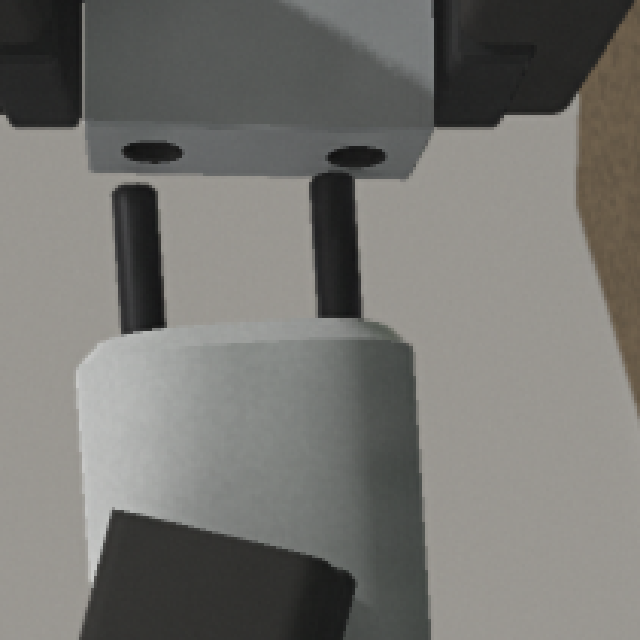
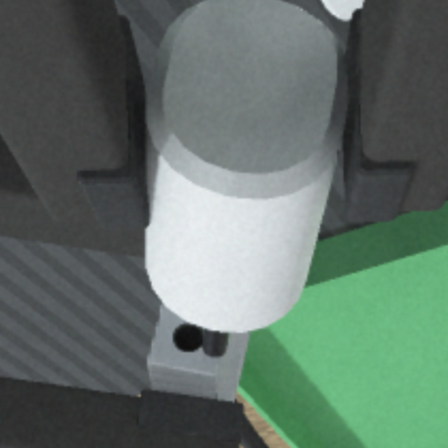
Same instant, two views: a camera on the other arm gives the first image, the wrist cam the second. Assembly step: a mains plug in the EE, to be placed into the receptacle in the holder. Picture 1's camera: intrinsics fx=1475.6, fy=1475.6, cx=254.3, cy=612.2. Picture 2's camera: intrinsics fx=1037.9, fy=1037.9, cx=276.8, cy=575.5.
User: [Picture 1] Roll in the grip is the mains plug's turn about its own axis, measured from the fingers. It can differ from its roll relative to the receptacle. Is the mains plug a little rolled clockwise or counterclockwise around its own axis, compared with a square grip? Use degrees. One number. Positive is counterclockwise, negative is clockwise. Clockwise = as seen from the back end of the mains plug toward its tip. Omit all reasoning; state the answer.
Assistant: -11
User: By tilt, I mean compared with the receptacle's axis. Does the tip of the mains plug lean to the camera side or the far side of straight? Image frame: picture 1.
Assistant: It leans to the camera side, by 5°.
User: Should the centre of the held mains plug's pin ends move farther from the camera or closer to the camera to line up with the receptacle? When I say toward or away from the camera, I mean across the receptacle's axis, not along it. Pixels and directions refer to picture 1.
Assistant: closer
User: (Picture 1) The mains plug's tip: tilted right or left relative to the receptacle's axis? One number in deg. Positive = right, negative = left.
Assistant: -4
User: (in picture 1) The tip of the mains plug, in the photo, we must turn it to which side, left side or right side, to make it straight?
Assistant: right
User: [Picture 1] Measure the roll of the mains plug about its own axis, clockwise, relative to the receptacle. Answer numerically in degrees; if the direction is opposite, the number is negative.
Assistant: -2
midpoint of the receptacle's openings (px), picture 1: (255, 154)
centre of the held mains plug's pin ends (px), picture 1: (232, 181)
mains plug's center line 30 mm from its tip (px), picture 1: (253, 494)
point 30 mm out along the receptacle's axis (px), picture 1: (256, 474)
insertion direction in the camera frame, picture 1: [0.00, -1.00, 0.06]
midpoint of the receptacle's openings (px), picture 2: (200, 289)
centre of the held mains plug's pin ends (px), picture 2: (224, 300)
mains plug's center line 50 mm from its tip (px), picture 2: (250, 91)
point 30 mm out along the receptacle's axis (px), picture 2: (189, 186)
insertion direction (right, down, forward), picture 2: [-0.02, 0.24, 0.97]
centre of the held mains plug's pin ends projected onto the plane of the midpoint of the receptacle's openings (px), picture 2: (224, 303)
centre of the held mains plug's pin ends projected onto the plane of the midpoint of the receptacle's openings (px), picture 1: (232, 171)
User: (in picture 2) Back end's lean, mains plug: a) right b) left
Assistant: a
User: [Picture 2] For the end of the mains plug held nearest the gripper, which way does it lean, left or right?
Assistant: right
